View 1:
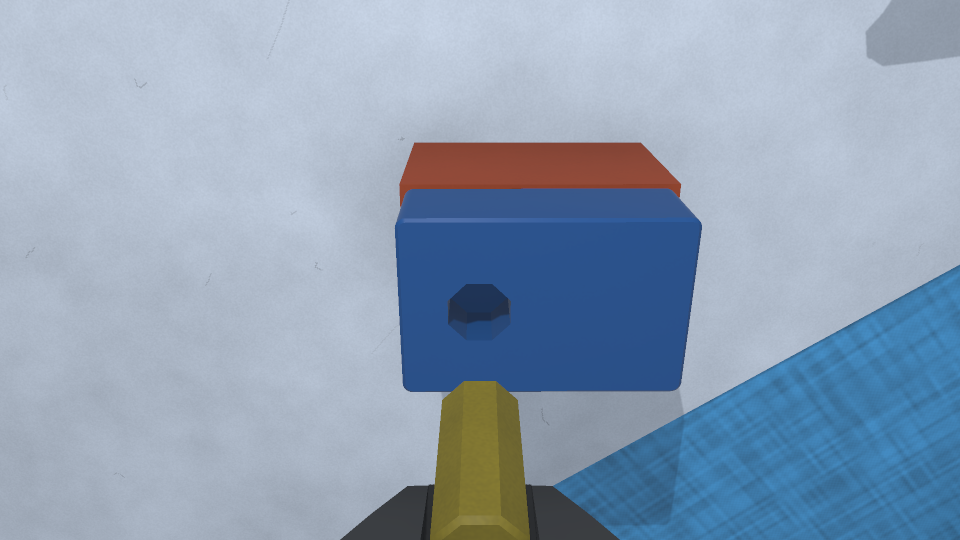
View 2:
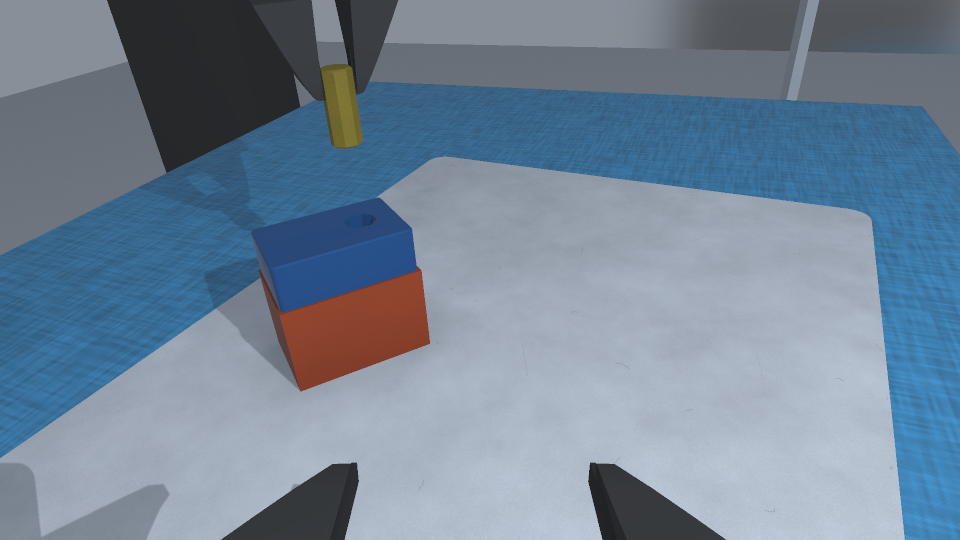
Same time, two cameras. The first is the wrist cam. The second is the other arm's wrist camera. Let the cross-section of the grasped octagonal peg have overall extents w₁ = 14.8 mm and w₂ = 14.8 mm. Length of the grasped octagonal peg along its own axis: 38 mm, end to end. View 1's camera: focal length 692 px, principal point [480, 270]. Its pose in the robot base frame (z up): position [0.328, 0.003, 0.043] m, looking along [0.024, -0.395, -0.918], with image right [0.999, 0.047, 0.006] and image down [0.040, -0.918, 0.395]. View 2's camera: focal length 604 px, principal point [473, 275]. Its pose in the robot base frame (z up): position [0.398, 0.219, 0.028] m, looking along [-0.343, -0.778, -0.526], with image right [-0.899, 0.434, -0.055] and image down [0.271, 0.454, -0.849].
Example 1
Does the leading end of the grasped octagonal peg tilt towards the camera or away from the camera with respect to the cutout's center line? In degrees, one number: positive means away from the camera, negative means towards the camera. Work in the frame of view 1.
-0.1
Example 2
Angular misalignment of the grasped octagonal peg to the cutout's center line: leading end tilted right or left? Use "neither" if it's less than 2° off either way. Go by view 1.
neither
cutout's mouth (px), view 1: [479, 312]
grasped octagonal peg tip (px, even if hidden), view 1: [479, 410]
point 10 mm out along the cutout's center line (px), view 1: [479, 331]
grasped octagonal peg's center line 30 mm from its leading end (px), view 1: [479, 520]
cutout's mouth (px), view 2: [360, 220]
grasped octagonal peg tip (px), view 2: [347, 144]
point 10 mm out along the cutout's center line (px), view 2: [357, 203]
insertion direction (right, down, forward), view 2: [0.06, 0.85, 0.53]
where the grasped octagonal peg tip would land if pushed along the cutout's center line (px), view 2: [360, 220]
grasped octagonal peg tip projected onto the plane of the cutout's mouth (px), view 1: [478, 312]
